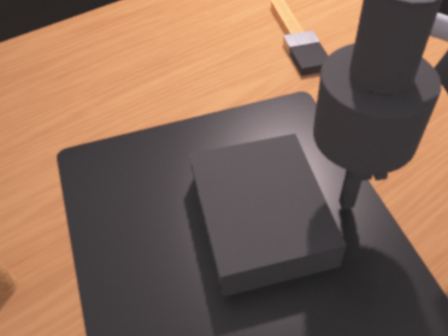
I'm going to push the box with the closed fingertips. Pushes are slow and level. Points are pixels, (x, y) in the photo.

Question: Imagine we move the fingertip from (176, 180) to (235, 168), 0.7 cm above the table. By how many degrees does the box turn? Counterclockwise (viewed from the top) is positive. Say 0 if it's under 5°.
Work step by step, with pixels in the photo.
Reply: In the photo, it goes mostly right.
The center of mass is at (262, 208). Projected to the push's height, it's at (262, 215).
The push's line passes above the center of mass.
Pushing right, above the center of mass, turns it clockwise.
Answer: -24
